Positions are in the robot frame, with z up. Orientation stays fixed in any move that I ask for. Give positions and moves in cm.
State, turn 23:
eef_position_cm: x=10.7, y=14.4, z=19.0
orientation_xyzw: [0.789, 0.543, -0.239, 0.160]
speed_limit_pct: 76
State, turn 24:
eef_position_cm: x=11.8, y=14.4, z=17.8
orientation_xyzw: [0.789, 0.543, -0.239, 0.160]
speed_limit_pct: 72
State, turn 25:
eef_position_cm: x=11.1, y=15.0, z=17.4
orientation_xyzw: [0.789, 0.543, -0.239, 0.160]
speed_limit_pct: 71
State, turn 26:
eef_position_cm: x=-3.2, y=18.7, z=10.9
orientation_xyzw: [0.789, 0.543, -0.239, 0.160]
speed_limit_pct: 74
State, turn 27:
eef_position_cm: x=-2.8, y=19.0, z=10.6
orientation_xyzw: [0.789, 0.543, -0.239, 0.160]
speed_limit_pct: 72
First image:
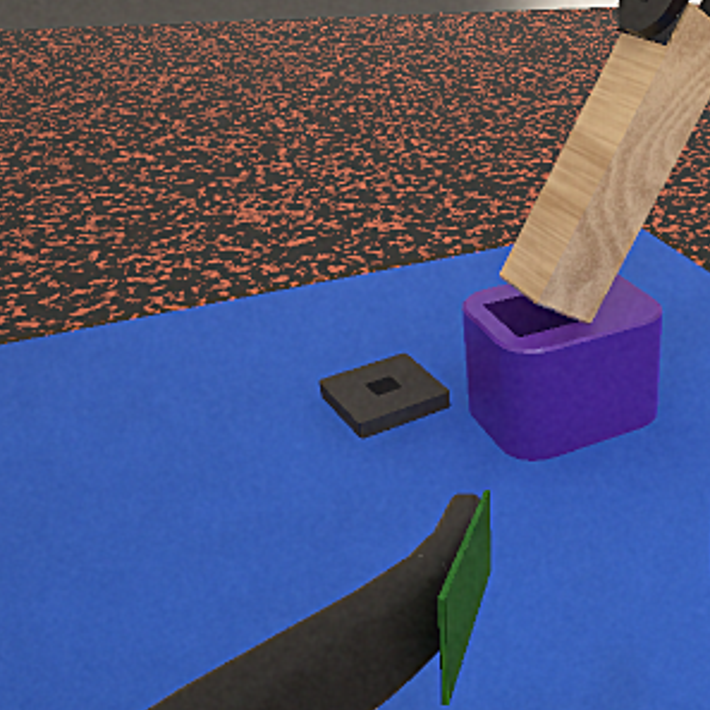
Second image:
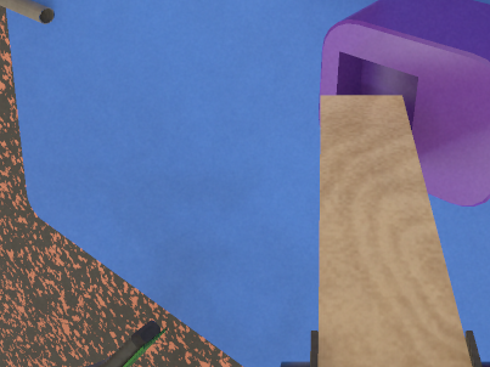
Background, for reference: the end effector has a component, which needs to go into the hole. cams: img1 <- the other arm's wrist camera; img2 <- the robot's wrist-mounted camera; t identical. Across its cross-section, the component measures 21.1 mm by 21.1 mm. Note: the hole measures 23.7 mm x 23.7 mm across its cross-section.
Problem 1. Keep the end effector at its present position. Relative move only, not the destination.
x=0.0, y=0.0, z=0.0
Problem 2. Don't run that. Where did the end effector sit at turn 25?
x=11.1, y=15.0, z=17.4
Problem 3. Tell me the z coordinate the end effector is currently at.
10.6 cm
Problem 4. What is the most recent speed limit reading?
72%
